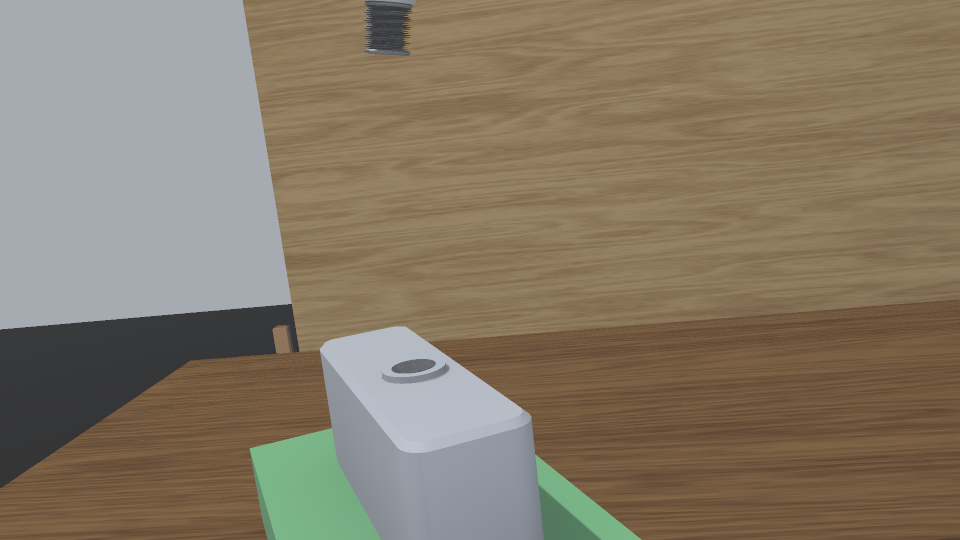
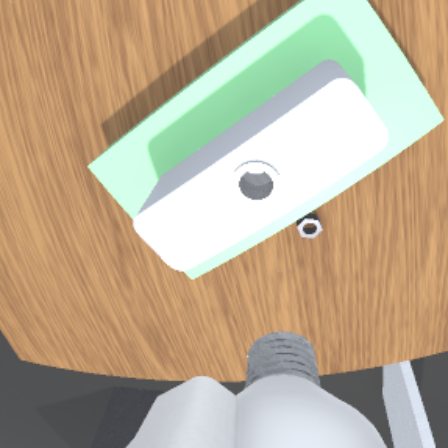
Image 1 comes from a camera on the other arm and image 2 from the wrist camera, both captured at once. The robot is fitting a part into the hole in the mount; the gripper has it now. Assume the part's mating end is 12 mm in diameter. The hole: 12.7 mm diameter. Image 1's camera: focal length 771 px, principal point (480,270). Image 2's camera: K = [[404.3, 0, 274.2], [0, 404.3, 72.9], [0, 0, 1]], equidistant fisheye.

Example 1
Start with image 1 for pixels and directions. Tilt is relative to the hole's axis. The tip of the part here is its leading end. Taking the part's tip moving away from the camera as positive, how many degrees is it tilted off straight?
5°

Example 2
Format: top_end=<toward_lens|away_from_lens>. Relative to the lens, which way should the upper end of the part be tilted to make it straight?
top_end=away_from_lens

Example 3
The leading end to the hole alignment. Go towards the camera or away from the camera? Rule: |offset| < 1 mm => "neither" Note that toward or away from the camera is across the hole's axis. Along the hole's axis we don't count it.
Away

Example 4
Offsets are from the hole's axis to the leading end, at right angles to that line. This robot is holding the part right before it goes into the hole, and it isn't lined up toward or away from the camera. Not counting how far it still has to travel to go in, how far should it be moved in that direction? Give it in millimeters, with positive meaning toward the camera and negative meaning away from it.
-11.7 mm

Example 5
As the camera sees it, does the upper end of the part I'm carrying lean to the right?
Yes

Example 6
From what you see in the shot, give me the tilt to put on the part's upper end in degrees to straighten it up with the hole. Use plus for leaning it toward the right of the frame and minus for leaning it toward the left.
-10°

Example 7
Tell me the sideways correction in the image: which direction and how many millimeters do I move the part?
Left, 3.8 mm

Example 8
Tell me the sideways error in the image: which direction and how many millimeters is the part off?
Right, 3.8 mm

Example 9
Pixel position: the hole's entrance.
(413,366)

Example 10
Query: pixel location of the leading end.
(387,54)

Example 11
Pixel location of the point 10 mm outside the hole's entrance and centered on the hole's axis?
(409,332)

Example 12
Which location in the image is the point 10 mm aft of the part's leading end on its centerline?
(388,12)

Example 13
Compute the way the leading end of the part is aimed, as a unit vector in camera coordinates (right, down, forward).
[-0.07, 0.97, 0.25]

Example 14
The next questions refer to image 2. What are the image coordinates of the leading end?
(281,354)

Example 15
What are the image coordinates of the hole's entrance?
(256,185)

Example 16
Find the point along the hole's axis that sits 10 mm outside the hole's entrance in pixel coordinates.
(254,198)

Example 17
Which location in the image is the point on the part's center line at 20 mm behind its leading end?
(283,438)

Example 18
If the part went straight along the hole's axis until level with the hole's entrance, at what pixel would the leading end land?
(282,166)

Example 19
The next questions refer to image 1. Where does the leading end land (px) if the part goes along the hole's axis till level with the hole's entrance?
(429,377)
